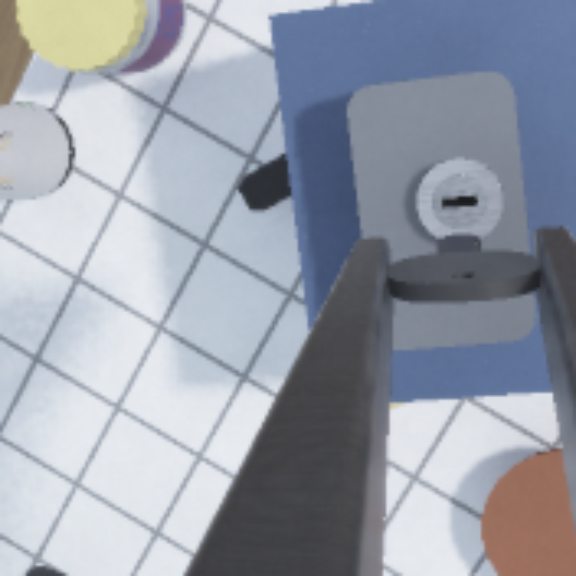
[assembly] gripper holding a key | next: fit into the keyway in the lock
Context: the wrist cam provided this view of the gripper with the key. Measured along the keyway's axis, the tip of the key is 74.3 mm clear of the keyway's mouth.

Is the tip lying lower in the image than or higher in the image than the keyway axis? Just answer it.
Higher
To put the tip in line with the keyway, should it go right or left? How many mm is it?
3 mm left
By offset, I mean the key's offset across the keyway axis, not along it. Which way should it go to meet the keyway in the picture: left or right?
Left
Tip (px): (460, 239)
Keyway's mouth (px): (459, 201)
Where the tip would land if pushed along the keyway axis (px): (470, 195)
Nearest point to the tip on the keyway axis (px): (446, 248)
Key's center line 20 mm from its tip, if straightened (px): (456, 257)
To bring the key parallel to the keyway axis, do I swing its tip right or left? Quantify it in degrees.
2.9° right
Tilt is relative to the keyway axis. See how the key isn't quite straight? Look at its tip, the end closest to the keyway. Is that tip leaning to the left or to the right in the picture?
Left
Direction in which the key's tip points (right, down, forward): [0.11, -0.18, 0.98]
